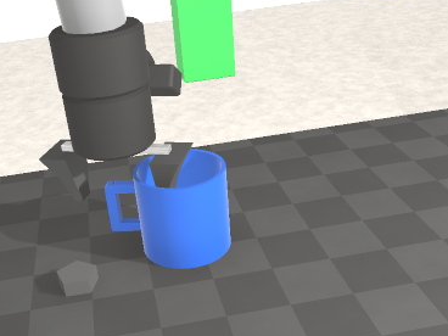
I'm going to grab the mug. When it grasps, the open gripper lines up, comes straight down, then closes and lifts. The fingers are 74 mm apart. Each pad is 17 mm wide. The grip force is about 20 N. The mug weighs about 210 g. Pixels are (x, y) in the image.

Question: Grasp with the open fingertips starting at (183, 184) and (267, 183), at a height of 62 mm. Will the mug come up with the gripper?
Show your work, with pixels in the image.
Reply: Way in: clear.
The fingers overlap it by 17 mm from their tips.
Width at the pads: 4 mm
Once gripped, the pads press on it head-on.
Weight: about 210 g
Center of mass: (177, 213), 45 mm horizontally from the middle of where it's gripped
The pads can hold that.
Answer: Yes.
